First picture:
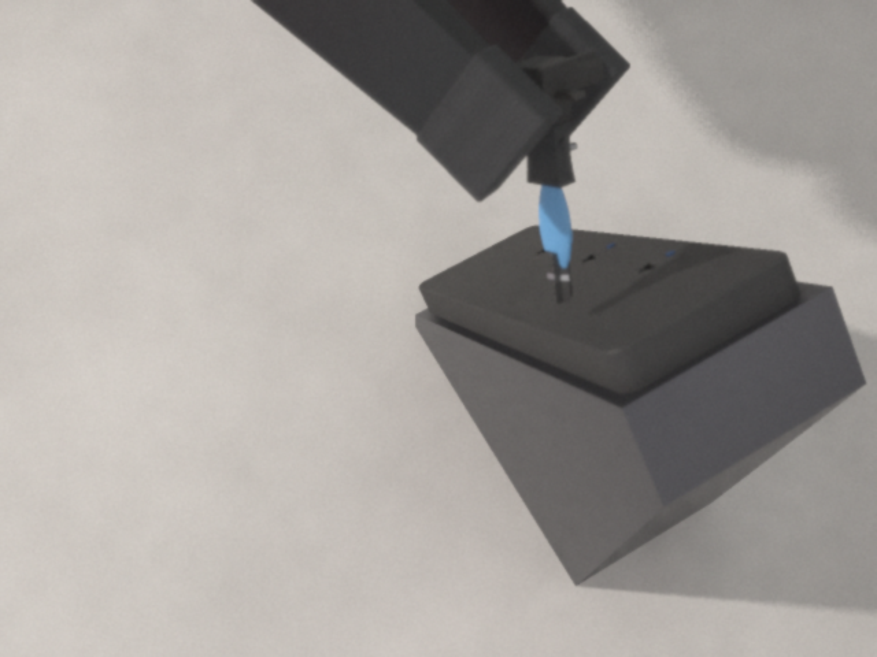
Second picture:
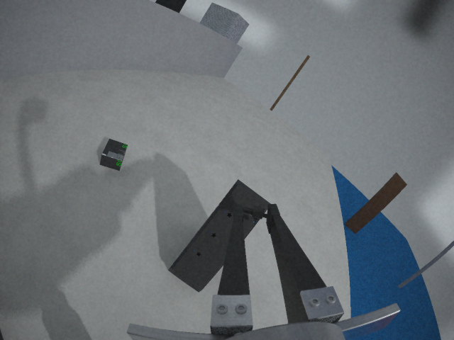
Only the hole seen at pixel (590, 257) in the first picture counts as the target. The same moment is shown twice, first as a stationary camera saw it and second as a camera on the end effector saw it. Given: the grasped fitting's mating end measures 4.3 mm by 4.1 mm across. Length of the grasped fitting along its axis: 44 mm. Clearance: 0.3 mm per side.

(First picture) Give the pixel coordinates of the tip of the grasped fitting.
[562, 300]

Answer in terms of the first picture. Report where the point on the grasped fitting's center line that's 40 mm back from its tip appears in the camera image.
[542, 86]

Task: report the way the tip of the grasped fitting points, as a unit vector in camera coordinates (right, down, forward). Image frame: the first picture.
[0.13, 0.90, 0.41]

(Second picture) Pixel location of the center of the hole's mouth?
[213, 235]

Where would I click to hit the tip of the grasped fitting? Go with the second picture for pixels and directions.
[254, 221]

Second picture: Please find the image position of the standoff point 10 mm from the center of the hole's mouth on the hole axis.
[213, 237]

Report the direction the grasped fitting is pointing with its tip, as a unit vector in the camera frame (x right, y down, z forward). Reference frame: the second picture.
[0.04, 0.39, 0.92]

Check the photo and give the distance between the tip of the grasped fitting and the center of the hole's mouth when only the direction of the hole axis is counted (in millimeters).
5.6 mm

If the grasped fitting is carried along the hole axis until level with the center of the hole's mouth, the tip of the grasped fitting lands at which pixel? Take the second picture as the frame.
[253, 220]

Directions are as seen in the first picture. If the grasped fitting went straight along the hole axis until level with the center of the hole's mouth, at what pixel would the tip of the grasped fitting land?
[573, 326]

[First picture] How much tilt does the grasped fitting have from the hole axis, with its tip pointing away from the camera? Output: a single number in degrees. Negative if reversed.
7.9

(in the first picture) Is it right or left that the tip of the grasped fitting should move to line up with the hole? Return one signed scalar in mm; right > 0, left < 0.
8.6

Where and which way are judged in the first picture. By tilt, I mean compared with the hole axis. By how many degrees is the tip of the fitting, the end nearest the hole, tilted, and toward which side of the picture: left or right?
16.4° to the left

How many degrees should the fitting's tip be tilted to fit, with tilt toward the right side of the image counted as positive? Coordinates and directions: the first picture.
16.4°

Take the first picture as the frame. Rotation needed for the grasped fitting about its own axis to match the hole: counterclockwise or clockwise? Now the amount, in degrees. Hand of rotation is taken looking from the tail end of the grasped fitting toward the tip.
Can't tell exactly from this view: somewhere between 44.0° clockwise and 16.0° clockwise. A closer look or another angle would help.

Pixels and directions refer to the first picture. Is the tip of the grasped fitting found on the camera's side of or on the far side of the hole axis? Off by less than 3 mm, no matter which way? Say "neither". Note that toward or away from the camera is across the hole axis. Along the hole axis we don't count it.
Camera's side

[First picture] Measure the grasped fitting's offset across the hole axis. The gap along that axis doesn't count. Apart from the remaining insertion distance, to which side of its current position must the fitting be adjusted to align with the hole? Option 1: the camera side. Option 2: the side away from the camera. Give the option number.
2
